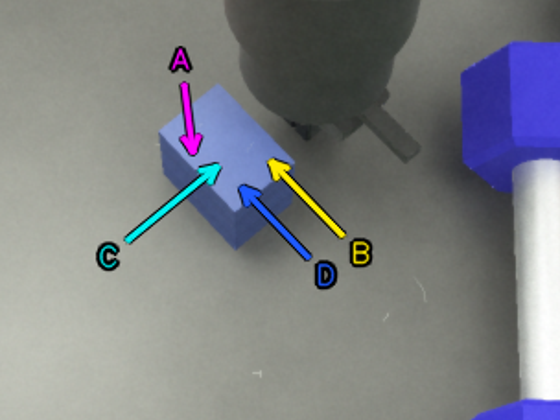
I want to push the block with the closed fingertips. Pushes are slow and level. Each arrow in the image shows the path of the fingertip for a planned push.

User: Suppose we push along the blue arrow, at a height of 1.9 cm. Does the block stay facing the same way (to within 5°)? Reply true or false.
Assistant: true
